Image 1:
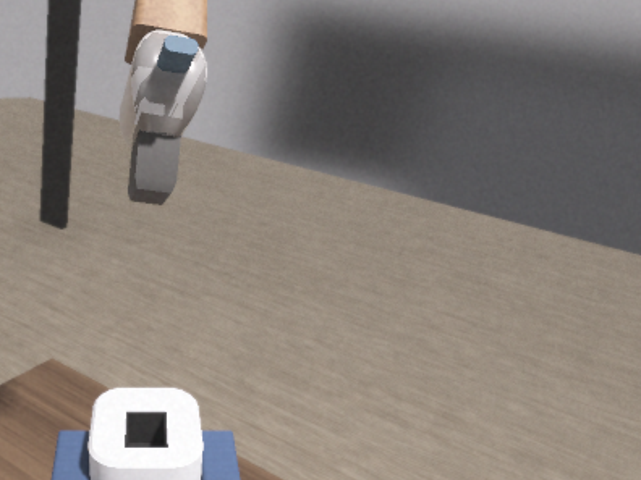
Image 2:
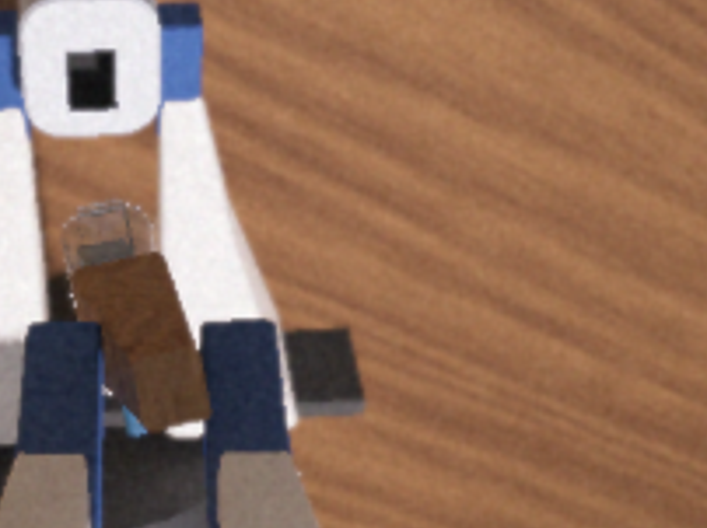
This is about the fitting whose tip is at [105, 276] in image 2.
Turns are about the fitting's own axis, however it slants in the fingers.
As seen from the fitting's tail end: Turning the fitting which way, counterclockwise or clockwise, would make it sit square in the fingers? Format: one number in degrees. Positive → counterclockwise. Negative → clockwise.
-10
